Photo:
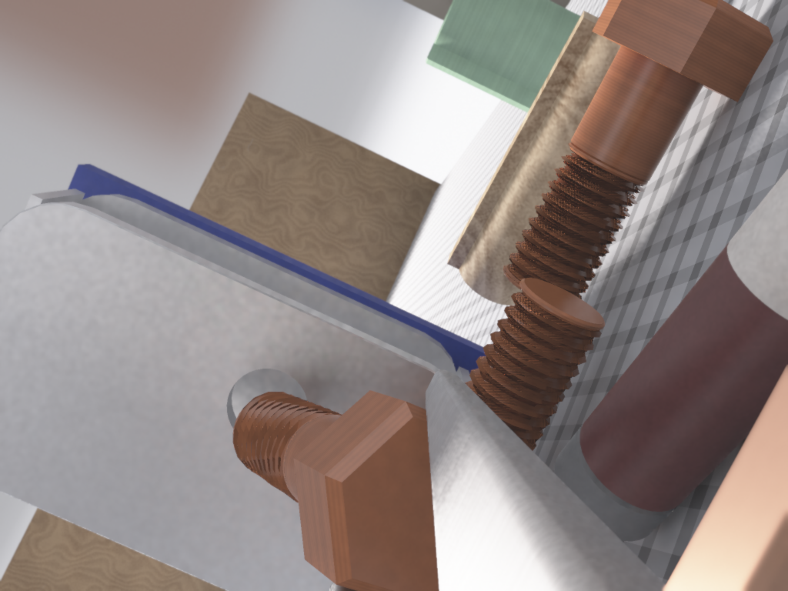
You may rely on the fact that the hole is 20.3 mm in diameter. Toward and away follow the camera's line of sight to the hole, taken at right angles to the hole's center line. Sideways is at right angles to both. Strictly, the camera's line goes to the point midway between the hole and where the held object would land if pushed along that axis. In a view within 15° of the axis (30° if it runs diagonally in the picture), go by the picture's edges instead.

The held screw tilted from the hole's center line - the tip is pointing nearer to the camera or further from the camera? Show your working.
Tip at (271, 433)
50 mm back along its center line: (364, 480)
If it were straight, that would be at (235, 517)
The difference has a component of 73.0 px nearer to the camera
At about 5.25 px/mm, that's 73.0 / 5.25 = 13.9 mm
Its tail end leans asin(13.9 / 50) = 16° that way, so its tip points further from the camera
So: Further

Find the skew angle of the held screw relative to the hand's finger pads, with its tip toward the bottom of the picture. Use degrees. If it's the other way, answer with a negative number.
+16

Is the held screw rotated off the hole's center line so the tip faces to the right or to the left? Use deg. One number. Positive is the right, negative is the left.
-22

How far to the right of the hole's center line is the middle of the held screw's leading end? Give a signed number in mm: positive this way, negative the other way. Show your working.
Tip at (271, 433), hole at (267, 408)
Gap along the axis ≈ 15.6 mm
Pushed straight in, it lands at (279, 414)
Its miss has a component of 13.8 px to the right
Scale that way ≈ 4.03 px/mm
Offset = 13.8 / 4.03 = 3.4 mm
So: +3.4

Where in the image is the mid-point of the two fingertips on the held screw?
(393, 484)

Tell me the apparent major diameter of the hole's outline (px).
82 px

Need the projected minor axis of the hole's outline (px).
78 px

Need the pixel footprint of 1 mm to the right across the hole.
4.0

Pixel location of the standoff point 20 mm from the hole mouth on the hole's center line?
(255, 432)

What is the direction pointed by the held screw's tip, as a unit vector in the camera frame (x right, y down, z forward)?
[-0.46, -0.05, 0.89]
